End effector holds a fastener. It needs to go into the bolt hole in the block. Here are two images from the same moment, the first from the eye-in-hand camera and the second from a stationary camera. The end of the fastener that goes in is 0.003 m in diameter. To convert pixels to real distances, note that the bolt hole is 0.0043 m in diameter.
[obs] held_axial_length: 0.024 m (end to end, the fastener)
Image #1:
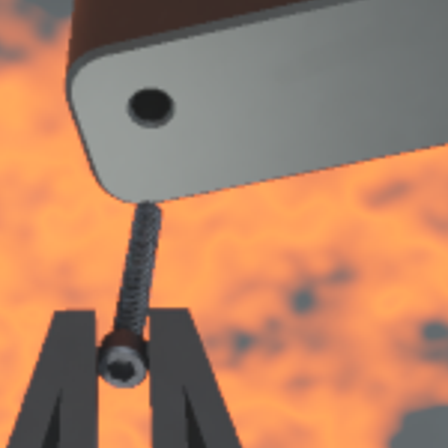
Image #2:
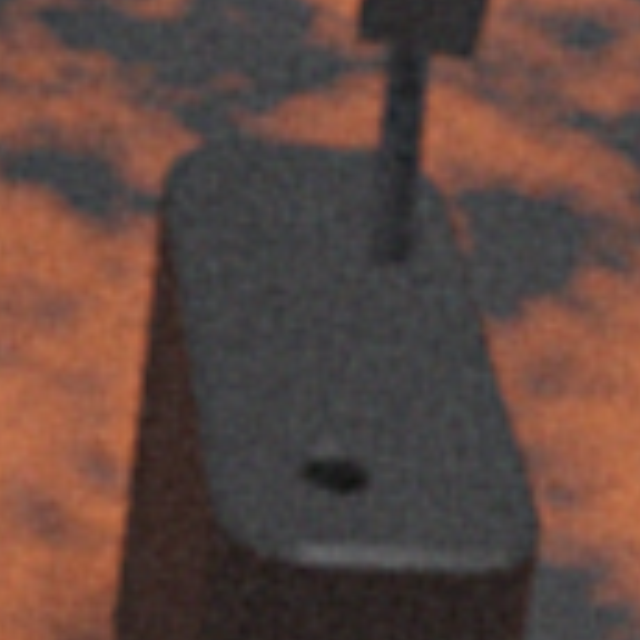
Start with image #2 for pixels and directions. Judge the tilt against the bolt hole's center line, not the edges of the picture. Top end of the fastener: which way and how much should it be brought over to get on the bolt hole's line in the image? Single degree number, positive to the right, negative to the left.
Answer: 3°

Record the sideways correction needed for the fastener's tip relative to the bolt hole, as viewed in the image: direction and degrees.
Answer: Left, 3°

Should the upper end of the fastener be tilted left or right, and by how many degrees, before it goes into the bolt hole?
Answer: Right, 3 degrees

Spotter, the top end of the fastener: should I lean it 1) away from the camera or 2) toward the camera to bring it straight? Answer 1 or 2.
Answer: 1

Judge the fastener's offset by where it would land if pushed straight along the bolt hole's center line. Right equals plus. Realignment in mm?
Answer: -1.3 mm

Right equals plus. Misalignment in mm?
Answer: 1.3 mm
